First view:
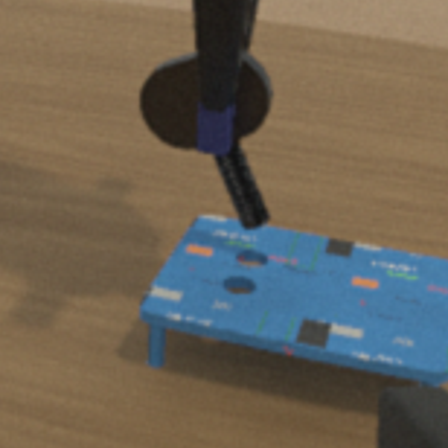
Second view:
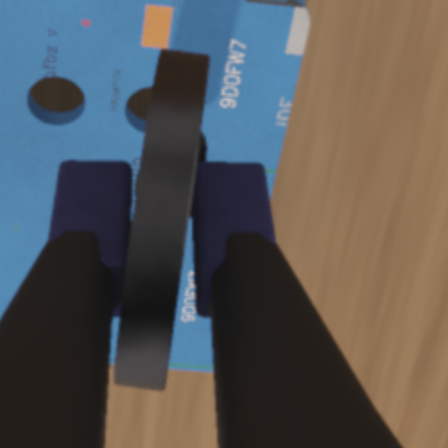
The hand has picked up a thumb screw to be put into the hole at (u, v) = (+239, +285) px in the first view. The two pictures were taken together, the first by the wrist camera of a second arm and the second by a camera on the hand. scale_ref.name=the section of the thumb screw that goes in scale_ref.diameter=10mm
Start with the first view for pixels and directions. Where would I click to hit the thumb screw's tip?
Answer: (256, 222)

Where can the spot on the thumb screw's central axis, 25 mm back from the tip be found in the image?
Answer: (228, 154)

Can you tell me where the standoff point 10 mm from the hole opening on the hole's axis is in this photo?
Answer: (242, 256)

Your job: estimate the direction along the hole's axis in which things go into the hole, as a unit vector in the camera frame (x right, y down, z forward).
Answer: [-0.06, 0.91, 0.42]

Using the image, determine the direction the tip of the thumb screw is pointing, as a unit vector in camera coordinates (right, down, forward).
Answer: [0.38, 0.85, 0.37]

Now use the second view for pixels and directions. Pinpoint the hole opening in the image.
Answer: (56, 101)

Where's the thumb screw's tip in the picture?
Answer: (178, 146)

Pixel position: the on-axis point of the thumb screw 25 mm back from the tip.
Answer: (171, 180)

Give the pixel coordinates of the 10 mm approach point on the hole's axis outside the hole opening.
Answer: (50, 134)

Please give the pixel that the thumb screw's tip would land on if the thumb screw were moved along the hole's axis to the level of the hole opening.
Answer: (177, 109)

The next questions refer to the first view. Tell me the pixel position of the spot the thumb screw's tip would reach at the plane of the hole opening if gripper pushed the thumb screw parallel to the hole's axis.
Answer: (253, 252)

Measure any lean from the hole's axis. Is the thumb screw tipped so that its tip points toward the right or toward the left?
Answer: Its tip points toward the right.

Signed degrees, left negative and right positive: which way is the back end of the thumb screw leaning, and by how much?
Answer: -25°

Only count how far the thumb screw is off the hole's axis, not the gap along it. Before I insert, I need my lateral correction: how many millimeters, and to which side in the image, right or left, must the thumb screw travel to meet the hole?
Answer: 3.1 mm, left

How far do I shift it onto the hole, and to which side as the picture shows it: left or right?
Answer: 3.1 mm to the left

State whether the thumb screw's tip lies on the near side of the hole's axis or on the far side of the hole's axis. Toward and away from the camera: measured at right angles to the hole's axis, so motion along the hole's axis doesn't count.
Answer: Far side
